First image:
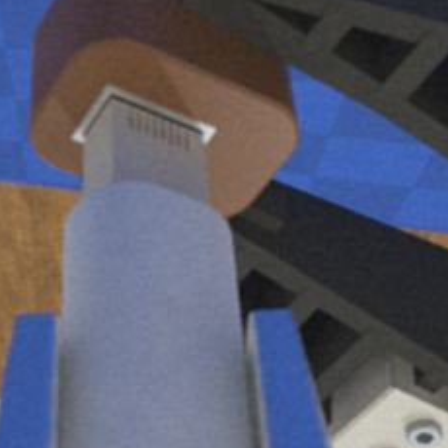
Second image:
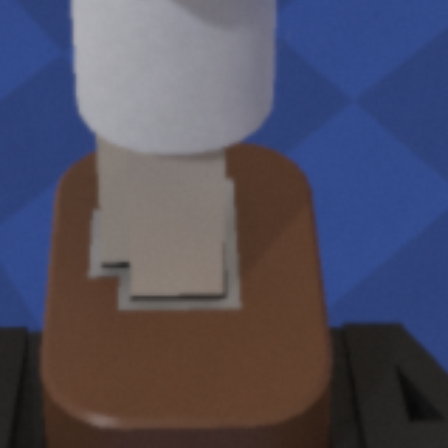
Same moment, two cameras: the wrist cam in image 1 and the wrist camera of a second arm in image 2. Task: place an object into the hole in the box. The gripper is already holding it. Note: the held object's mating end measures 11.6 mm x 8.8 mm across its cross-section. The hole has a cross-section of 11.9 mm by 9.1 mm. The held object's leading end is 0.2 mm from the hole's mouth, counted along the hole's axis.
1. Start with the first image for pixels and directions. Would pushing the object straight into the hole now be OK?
Yes. It's lined up and straight, so push it straight in.
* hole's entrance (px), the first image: (143, 133)
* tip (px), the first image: (143, 135)
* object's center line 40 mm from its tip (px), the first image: (156, 431)
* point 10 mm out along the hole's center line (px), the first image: (146, 196)
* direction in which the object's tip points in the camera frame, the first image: [-0.03, -0.73, 0.68]
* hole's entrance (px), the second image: (178, 241)
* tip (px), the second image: (176, 240)
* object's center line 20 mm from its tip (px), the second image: (174, 20)
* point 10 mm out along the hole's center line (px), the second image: (177, 136)
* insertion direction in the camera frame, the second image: [0.01, 0.87, 0.49]
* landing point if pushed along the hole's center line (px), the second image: (176, 241)
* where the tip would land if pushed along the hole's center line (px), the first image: (143, 134)
